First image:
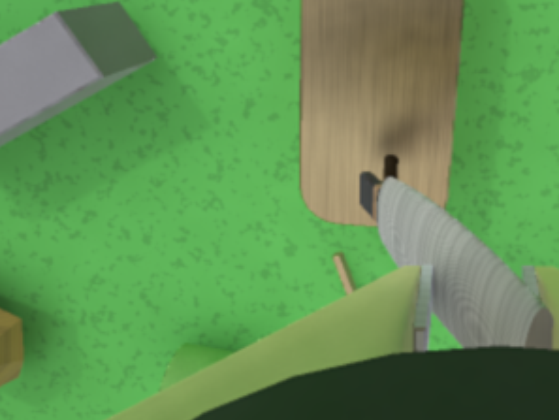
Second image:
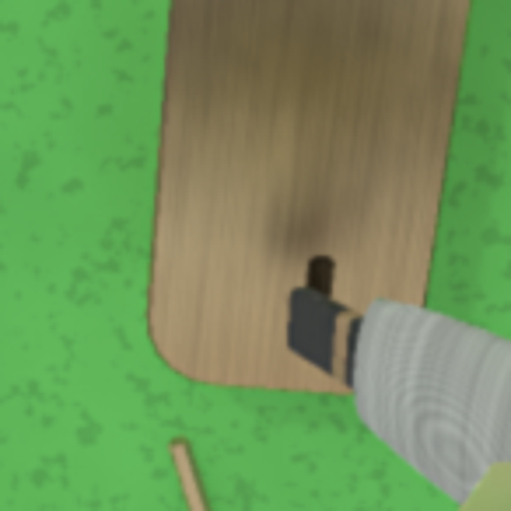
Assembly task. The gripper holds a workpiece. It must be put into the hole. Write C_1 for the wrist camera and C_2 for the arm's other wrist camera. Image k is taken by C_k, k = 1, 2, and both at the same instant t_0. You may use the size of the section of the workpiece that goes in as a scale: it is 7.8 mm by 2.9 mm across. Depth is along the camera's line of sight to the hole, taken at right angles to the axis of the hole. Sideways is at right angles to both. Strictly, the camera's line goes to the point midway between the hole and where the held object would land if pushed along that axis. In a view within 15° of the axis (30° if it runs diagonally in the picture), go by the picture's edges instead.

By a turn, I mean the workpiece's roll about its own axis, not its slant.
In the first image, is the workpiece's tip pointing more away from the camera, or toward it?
away
